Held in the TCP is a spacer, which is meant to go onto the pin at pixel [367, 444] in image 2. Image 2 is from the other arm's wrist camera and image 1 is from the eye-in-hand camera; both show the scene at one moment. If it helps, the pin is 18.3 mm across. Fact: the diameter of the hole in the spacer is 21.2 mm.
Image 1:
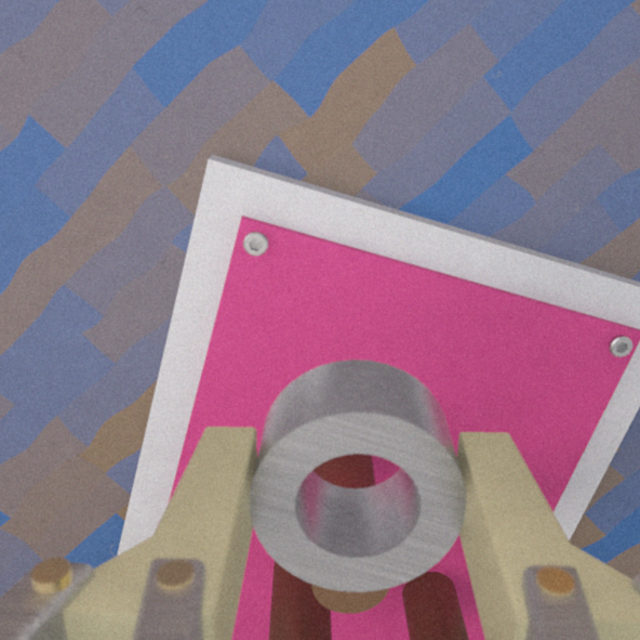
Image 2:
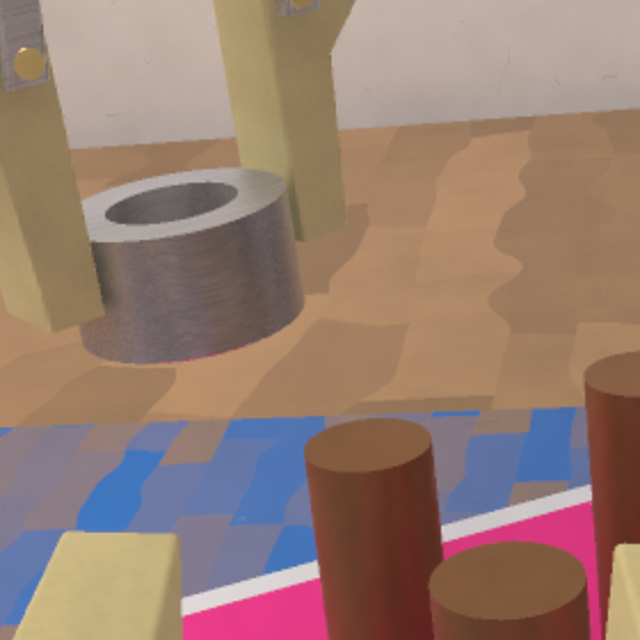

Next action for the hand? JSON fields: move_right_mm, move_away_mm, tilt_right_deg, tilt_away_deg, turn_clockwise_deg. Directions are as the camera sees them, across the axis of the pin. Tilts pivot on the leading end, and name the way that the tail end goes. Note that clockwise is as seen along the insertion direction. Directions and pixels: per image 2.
{"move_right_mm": 23.4, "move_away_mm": -37.4, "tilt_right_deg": 2, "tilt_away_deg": 1, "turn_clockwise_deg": 0}
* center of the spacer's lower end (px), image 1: (355, 443)
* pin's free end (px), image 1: (351, 583)
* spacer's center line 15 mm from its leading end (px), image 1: (357, 490)
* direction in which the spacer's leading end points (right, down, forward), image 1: [0.00, -0.37, 0.93]
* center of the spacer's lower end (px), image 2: (194, 319)
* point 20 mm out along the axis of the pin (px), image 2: (352, 311)
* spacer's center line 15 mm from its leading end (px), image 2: (177, 231)
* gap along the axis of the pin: 9.4 mm
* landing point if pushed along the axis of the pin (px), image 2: (202, 373)
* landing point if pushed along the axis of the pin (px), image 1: (353, 418)
